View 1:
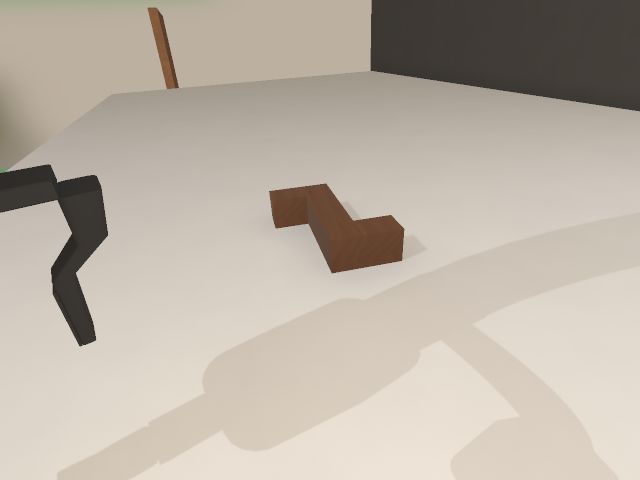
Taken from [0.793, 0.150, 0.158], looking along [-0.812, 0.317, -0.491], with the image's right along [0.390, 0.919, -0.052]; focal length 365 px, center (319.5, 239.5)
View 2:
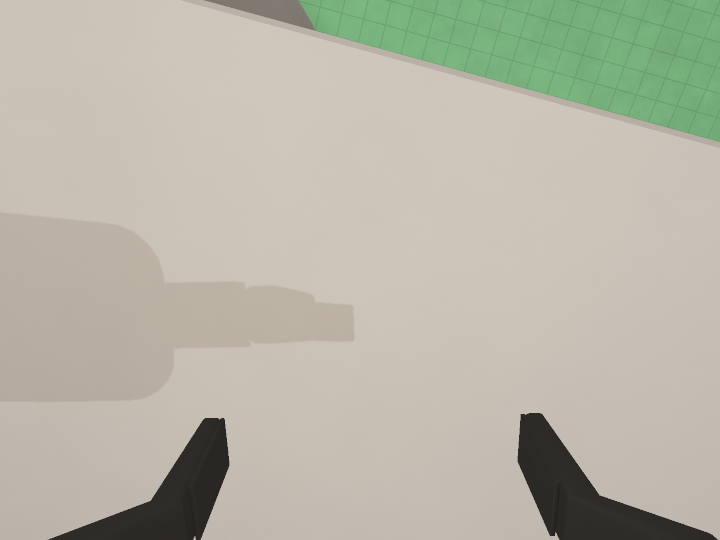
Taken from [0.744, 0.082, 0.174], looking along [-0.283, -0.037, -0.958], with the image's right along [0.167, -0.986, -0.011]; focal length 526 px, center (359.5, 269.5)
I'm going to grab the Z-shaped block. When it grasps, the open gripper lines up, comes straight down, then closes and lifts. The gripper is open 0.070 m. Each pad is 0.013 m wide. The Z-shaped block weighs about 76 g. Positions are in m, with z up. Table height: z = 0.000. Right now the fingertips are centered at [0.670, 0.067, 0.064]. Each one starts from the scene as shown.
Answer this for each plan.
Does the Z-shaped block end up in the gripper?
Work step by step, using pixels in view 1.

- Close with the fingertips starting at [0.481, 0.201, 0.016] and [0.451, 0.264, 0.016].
Open fingertips: [247, 213] and [299, 190]
Their height above the table: 0.016 m
Way in: clear.
The fingers overlap it by 0.012 m from their tips.
They meet a corner or a slope.
That's too steep for friction to hold.
Answer: No

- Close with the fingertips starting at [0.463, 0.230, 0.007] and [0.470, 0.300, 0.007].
Open fingertips: [273, 209] and [338, 198]
Their height above the table: 0.007 m
Way in: a finger hits the Z-shaped block at [271, 191].
Answer: No

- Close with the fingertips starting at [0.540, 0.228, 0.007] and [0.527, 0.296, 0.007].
Open fingertips: [296, 243] and [361, 219]
Their height above the table: 0.007 m
Way in: clear.
The fingers overlap it by 0.021 m from their tips.
Width at the pads: 0.031 m
Once gripped, the pads press on it about 10° from head-on.
Weight: about 76 g
Center of mass: [328, 222], 0.004 m horizontally from the middle of where it's gripped
The pads can hold that.
Answer: Yes

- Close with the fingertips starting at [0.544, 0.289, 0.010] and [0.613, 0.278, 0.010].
Open fingertips: [363, 226] and [397, 268]
Their height above the table: 0.010 m
Way in: clear.
The fingers overlap it by 0.019 m from their tips.
Width at the pads: 0.024 m
Once gripped, the pads press on it head-on.
Weight: about 76 g
Center of mass: [328, 222], 0.053 m horizontally from the middle of where it's gripped
The pads can hold that.
Answer: Yes

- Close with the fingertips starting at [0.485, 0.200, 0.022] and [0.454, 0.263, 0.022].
Open fingertips: [246, 209] and [299, 185]
Their height above the table: 0.022 m
Way in: clear.
The fingers overlap it by 0.006 m from their tips.
They meet a corner or a slope.
That's too steep for friction to hold.
Answer: No

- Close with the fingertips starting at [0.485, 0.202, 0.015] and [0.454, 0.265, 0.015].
Open fingertips: [249, 216] and [301, 192]
Their height above the table: 0.015 m
Way in: clear.
The fingers overlap it by 0.013 m from their tips.
They meet a corner or a slope.
That's too steep for friction to hold.
Answer: No
